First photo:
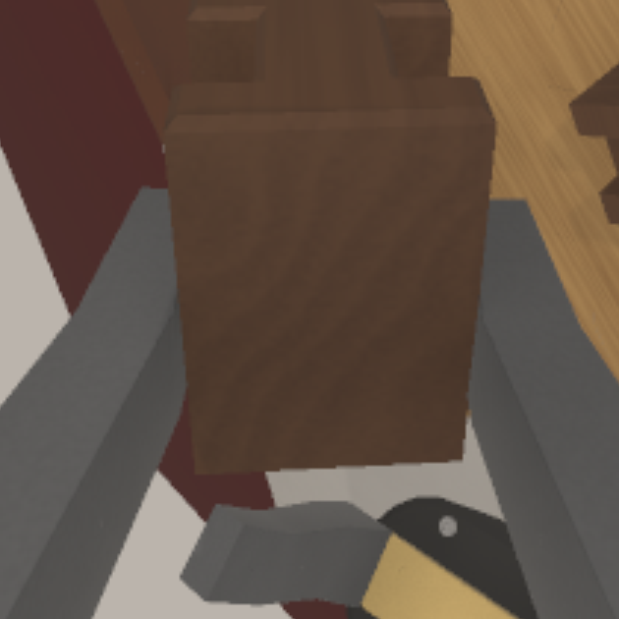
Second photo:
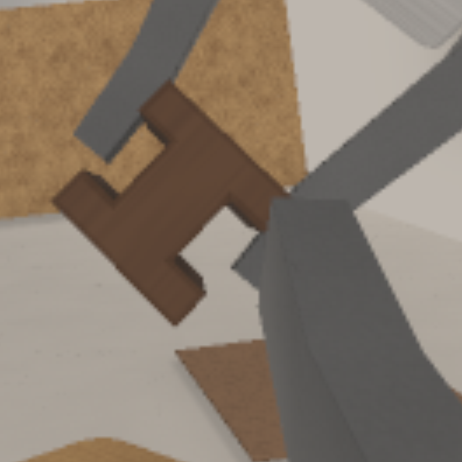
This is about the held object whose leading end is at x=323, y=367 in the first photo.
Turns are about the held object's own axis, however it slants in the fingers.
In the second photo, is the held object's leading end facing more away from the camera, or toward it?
Toward
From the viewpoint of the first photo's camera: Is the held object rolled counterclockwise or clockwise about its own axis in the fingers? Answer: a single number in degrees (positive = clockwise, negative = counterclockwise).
-5
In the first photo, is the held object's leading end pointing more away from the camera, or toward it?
Away
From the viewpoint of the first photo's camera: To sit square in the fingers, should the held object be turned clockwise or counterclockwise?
Clockwise
